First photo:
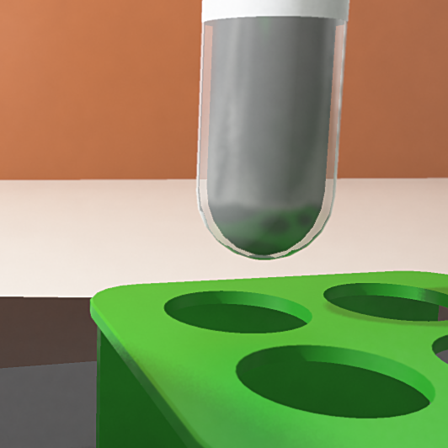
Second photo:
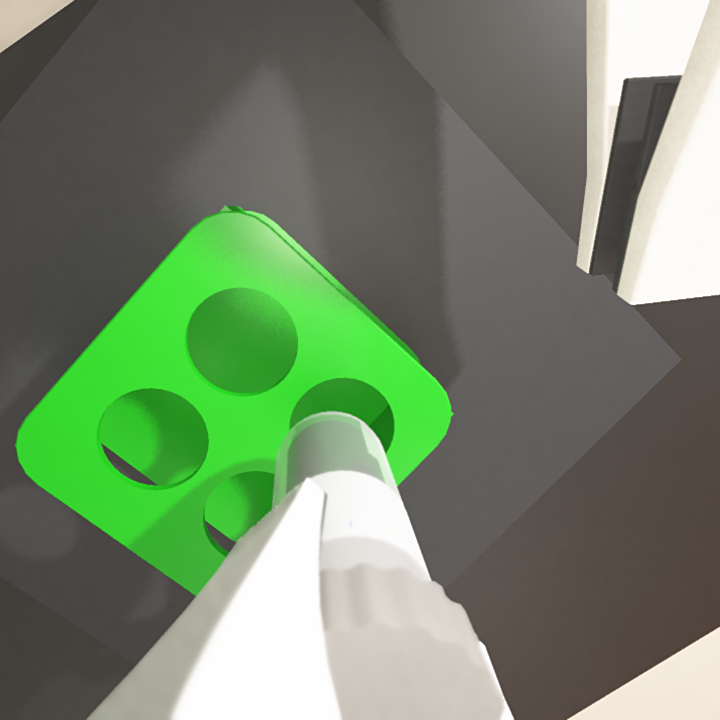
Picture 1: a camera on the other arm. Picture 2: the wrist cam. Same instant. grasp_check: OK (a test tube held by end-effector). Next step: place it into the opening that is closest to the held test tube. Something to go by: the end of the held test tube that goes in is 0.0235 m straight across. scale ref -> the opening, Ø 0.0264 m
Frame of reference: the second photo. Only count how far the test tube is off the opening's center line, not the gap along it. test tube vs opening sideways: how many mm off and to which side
4.0 mm, left

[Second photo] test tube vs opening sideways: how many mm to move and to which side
4.0 mm, right

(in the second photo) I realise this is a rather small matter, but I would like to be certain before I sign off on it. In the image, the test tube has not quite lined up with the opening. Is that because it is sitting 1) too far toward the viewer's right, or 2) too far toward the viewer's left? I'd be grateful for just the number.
2
